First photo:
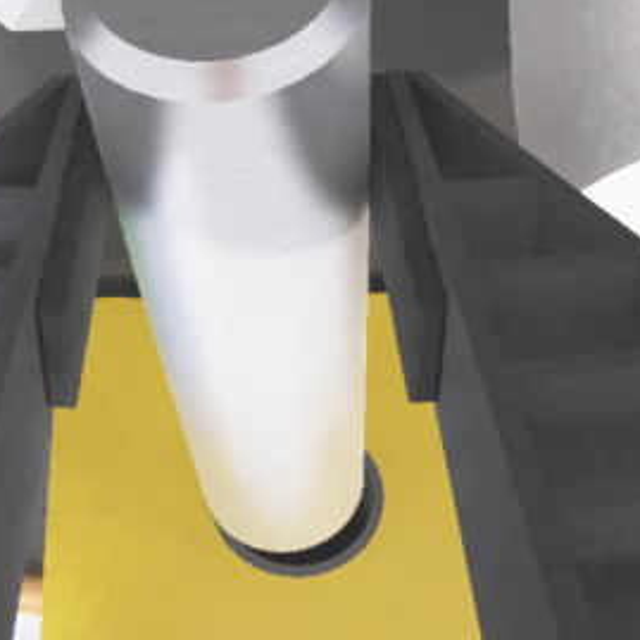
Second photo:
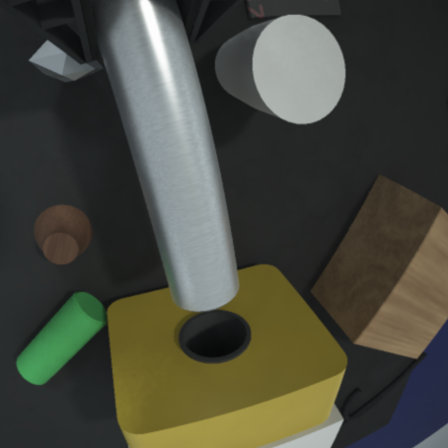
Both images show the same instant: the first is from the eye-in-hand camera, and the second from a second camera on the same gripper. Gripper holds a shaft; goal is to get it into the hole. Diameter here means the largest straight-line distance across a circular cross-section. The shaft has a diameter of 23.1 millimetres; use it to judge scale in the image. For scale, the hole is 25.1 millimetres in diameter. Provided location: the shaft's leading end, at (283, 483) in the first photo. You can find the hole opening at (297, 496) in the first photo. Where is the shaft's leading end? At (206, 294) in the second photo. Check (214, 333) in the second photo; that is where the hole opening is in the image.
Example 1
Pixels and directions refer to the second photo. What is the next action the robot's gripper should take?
Swing the shaft's rear end 5° right and 2° toward the camera, pivoting on its tip. Shift the shaft 2 mm right and 5 mm away from the camera. Then guide it straight in.
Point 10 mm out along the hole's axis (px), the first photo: (299, 480)
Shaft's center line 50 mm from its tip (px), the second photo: (172, 148)
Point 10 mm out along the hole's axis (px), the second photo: (213, 314)
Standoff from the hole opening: 24 mm
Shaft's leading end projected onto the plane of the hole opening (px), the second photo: (210, 343)
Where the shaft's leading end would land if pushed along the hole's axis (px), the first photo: (280, 521)

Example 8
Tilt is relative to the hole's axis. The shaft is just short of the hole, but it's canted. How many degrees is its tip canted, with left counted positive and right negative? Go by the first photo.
-4°

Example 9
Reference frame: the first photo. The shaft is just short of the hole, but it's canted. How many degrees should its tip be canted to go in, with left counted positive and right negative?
+4°
